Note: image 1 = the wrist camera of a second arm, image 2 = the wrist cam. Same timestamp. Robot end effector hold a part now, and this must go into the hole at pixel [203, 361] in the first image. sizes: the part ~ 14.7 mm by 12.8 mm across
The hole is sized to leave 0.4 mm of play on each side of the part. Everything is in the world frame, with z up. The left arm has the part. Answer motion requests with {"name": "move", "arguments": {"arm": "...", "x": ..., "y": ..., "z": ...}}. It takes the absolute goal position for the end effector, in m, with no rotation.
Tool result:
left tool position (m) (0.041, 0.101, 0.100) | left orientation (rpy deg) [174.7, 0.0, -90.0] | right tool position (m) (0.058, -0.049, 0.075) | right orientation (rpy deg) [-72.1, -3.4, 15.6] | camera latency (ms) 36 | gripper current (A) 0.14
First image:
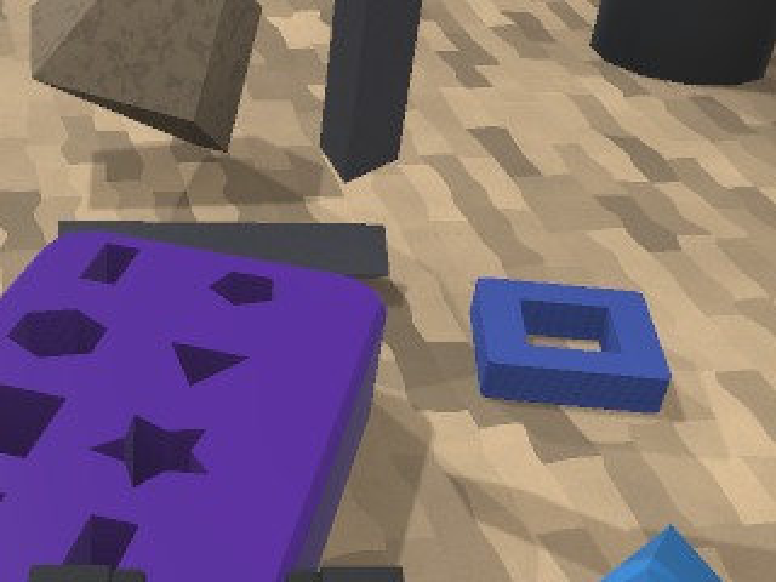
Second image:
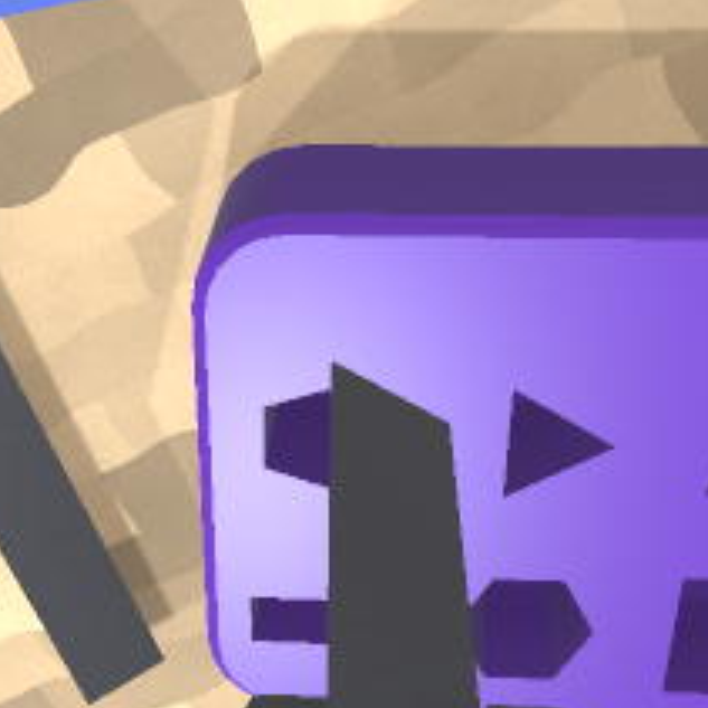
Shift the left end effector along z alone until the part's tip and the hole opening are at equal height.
{"name": "move", "arguments": {"arm": "left", "x": 0.041, "y": 0.101, "z": 0.067}}
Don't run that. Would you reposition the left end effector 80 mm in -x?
{"name": "move", "arguments": {"arm": "left", "x": -0.039, "y": 0.101, "z": 0.100}}
